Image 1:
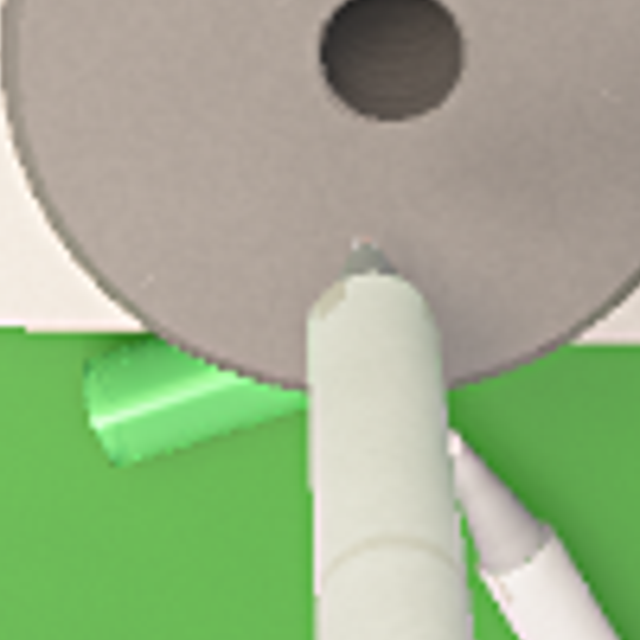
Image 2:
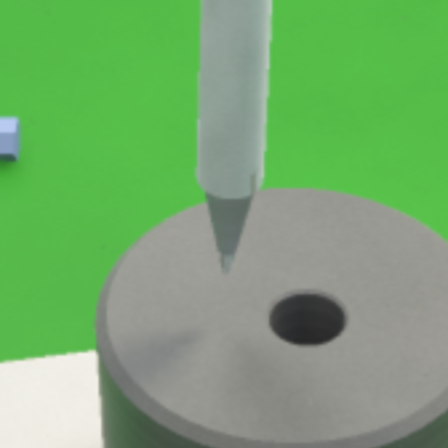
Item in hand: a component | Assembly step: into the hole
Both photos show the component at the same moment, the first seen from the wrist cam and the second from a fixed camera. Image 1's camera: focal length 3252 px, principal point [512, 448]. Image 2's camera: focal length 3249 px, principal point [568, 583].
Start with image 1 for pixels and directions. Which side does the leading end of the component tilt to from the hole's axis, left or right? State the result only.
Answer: Left

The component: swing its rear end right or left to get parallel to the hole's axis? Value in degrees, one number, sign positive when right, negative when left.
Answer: -1.6

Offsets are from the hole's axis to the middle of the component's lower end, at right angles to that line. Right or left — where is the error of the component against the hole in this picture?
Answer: Left

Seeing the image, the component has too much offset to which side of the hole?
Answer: The left

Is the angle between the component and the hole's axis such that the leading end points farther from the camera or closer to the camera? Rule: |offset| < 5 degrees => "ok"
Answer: ok

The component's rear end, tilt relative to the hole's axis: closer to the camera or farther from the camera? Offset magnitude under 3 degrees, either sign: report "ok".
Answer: ok

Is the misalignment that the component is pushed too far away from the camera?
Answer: Yes

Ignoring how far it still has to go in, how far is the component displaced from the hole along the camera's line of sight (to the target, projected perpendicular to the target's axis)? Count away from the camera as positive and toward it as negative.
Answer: +10.9 mm
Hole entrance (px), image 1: [392, 56]
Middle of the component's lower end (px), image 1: [364, 239]
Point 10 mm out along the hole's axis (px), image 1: [393, 105]
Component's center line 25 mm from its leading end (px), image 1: [375, 376]
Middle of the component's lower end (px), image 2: [226, 271]
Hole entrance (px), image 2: [307, 317]
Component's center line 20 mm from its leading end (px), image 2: [230, 163]
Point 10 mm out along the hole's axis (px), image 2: [307, 264]
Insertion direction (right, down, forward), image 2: [-0.06, 0.66, 0.74]
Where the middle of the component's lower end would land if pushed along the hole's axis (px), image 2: [227, 318]
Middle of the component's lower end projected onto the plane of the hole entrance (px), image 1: [364, 192]
